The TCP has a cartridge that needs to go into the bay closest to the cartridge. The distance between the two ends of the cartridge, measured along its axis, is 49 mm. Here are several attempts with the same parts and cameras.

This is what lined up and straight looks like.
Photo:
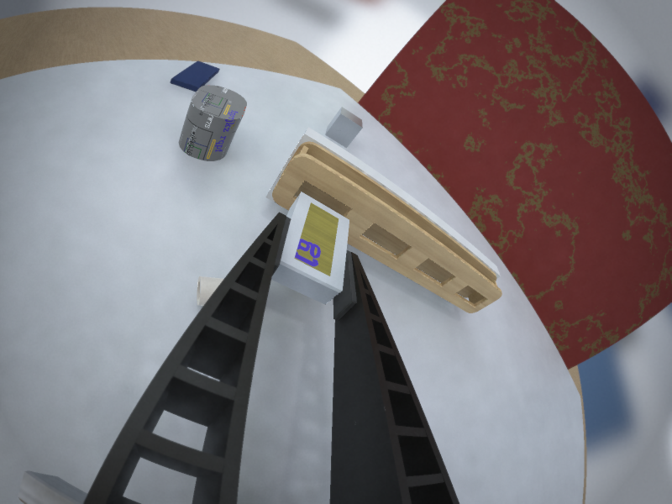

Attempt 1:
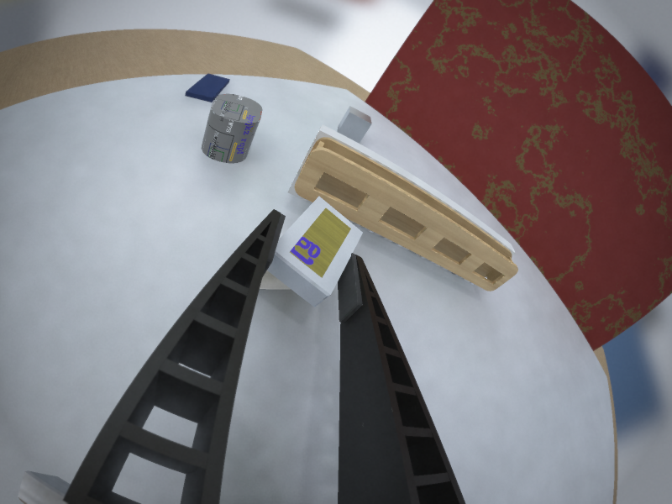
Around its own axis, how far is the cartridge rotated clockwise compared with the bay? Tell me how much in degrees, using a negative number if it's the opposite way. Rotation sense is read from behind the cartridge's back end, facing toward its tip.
6

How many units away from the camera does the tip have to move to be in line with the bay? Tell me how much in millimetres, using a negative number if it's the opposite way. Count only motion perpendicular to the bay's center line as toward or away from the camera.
-2.0

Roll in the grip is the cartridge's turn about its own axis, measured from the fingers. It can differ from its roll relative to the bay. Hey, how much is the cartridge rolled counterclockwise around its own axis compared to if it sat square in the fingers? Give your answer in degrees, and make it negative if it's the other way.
0

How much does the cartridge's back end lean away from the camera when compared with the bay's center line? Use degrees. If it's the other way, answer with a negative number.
-5

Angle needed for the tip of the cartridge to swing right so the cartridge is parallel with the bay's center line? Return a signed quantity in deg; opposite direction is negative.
-15

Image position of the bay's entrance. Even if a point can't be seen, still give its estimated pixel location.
(341, 192)

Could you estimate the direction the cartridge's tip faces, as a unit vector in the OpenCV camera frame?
[0.35, -0.58, 0.74]

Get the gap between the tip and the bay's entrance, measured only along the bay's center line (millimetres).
26.0

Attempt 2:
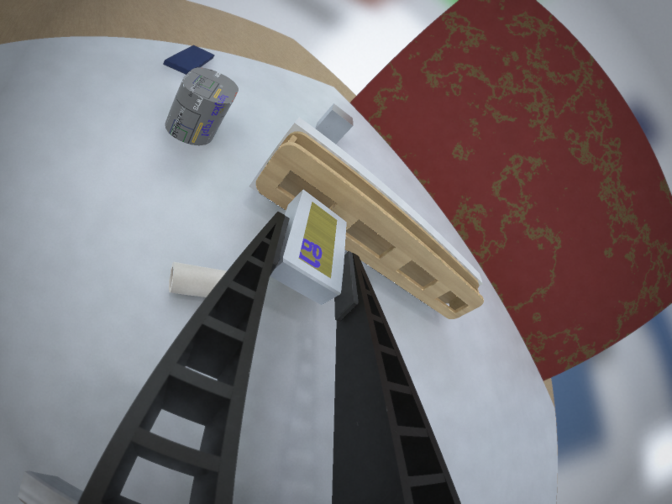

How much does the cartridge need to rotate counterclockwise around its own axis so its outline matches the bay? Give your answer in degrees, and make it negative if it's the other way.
3

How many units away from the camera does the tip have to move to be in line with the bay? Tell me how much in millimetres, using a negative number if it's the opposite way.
-4.3

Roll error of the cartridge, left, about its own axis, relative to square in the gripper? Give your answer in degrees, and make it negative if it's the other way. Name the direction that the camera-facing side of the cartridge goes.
-9

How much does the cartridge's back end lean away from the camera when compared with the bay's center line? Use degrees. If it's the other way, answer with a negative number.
1

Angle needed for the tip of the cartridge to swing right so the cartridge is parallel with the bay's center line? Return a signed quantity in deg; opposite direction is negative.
1

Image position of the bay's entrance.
(306, 195)

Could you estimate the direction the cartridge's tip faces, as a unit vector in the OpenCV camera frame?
[0.07, -0.71, 0.70]

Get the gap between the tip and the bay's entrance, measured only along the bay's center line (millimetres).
5.8

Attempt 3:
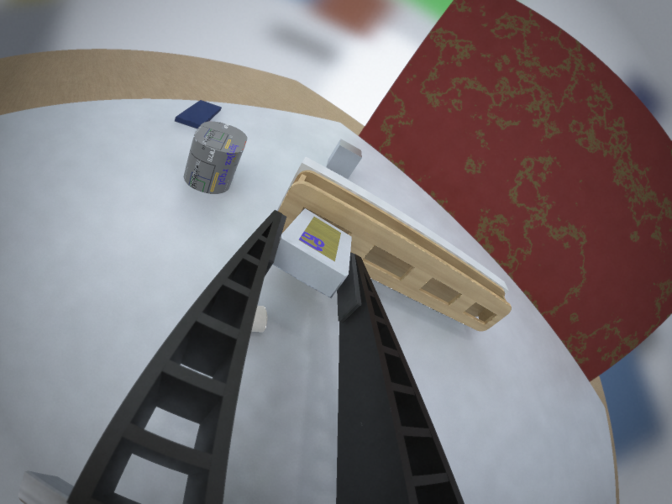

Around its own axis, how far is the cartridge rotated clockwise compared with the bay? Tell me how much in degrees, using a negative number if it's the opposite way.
0

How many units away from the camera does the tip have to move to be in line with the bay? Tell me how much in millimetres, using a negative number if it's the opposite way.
2.1

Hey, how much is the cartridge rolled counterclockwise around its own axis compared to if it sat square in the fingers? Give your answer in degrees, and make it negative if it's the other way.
2

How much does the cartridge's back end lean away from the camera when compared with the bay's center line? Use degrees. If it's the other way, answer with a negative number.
-16

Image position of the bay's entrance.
(322, 229)

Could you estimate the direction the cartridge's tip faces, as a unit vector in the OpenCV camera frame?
[0.08, -0.36, 0.93]

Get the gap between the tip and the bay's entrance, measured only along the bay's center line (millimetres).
5.4

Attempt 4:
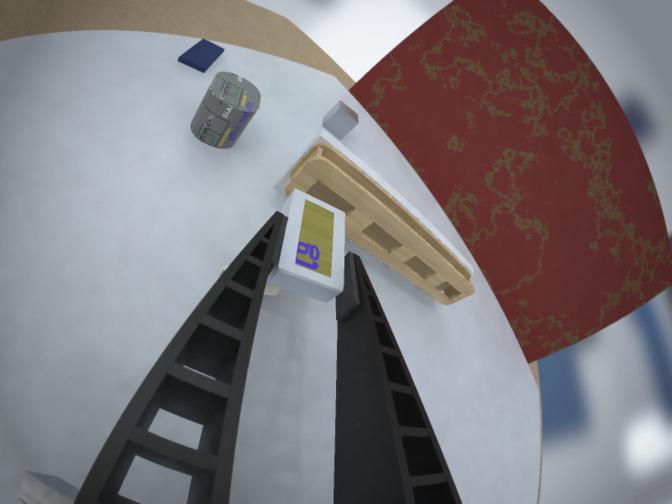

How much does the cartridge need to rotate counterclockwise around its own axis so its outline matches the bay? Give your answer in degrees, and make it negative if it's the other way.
-8

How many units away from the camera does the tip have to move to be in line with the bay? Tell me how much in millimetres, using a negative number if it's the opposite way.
12.0

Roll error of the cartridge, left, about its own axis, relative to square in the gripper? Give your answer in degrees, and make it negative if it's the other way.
0

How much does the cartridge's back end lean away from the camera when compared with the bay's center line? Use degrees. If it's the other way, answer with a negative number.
3

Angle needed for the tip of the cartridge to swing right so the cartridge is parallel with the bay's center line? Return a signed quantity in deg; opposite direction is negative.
2

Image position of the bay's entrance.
(330, 201)

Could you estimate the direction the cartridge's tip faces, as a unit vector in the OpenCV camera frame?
[0.03, -0.79, 0.62]

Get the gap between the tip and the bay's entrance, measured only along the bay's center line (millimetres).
22.2

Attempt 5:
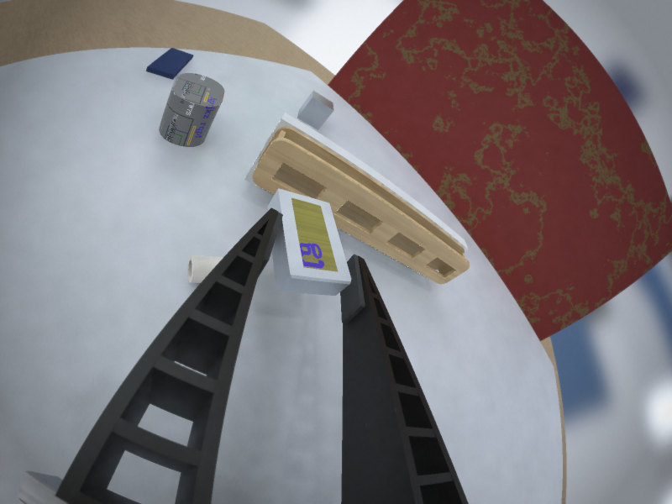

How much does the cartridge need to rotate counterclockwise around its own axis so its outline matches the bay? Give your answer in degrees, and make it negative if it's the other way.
-3

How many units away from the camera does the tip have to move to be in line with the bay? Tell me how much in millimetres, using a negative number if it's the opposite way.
5.1

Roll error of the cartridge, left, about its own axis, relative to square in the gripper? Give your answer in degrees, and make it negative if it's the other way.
0

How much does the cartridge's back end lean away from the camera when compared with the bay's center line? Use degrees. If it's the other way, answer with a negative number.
6

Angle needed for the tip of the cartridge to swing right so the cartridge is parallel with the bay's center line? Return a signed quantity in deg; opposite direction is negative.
14

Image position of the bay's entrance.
(299, 183)

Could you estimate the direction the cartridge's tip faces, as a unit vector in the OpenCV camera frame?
[-0.22, -0.82, 0.52]

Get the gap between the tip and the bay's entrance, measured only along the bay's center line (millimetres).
24.8

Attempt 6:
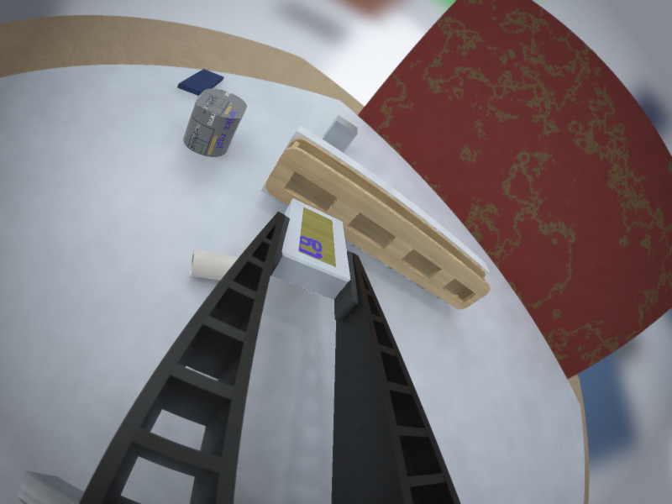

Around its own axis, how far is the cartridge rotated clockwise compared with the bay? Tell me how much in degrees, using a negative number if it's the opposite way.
-4

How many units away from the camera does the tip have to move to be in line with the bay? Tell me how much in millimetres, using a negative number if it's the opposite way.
-1.0

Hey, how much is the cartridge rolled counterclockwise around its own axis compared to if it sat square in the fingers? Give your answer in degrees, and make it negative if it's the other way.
4

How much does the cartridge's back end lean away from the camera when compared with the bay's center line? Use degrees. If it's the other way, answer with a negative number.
-8

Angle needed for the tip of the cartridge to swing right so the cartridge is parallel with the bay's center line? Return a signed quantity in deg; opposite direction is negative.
7

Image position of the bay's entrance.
(310, 193)

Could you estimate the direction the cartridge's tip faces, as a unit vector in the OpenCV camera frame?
[-0.05, -0.59, 0.81]

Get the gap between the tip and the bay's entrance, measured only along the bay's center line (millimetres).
22.5

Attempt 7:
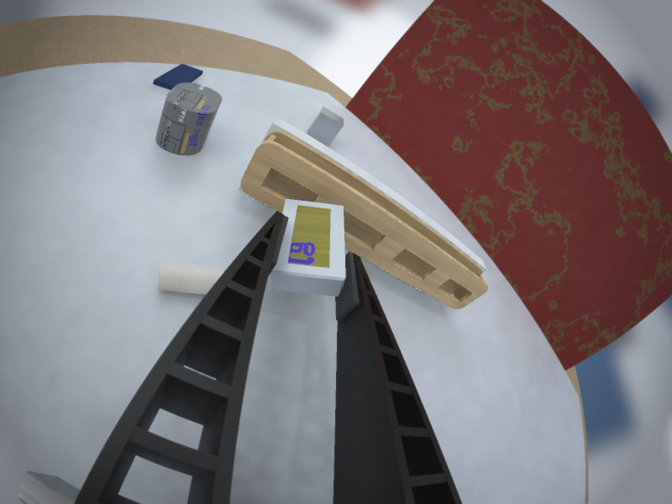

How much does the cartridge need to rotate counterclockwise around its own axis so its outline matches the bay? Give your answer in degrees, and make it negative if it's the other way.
-24

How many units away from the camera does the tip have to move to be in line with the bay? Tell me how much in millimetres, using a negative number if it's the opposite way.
-1.7

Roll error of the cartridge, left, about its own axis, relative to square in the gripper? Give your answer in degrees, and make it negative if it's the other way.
24

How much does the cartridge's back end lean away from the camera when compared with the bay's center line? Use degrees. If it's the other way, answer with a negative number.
2

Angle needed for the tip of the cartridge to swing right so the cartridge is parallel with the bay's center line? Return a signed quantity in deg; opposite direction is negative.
5

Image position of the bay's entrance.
(289, 191)

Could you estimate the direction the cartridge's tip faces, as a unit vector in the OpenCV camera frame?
[0.00, -0.72, 0.69]

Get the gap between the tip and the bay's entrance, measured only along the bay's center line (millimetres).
8.1
